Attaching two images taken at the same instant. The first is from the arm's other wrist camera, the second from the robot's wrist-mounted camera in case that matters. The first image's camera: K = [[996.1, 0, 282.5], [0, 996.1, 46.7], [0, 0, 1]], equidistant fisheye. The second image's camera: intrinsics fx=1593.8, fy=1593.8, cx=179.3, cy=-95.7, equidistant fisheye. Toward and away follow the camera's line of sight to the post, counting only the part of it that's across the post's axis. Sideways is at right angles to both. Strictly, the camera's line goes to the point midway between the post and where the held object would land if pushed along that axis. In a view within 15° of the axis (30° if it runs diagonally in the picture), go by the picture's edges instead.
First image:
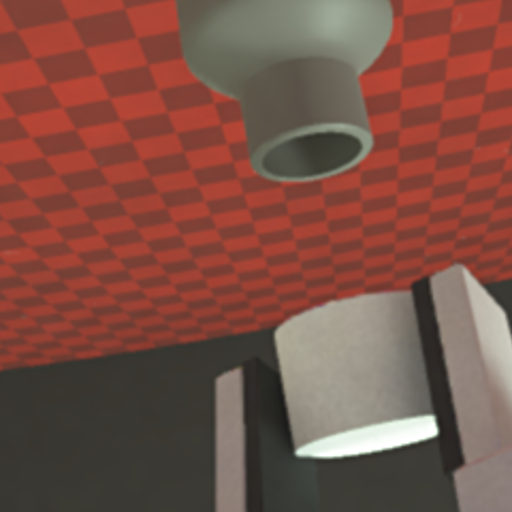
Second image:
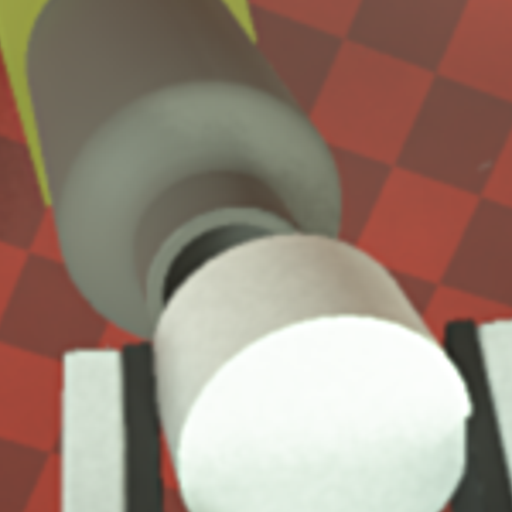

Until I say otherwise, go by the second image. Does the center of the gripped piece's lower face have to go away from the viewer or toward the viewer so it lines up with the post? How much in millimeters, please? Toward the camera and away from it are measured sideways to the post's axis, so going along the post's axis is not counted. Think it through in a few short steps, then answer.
The second image: leading end at (282, 355), post at (233, 289)
The first image: leading end at (358, 318), post at (312, 155)
Let g be the gap along the axis, d the offset away from the second image's camera, and s the offset to the right in the second image
s ≈ 1.4 mm
In the second image it looks 6.1 mm out along the axis: 0.45 g + 0.89 d - 0.01 s = 6.1
In the first image it looks 20.5 mm out along the axis: 0.91 g - 0.3 d + 0.29 s = 20.5
Solving: g = 20.9 mm, d = -3.7 mm
Final answer: away, 3.7 mm
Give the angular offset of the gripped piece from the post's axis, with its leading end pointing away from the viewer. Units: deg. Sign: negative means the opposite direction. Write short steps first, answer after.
If it were straight, the gripped piece would be seen about 30° from end-on
It's seen about 30° from end-on
Its back end leans 30 - 30 = 0°
Final answer: 0
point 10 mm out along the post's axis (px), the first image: (327, 229)
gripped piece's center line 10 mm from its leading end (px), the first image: (374, 397)
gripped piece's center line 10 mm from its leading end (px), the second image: (312, 418)
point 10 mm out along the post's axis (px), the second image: (255, 338)
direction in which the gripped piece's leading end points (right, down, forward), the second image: [-0.15, -0.18, 0.97]
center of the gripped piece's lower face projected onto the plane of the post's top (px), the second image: (233, 250)
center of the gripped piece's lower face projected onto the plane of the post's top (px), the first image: (326, 164)
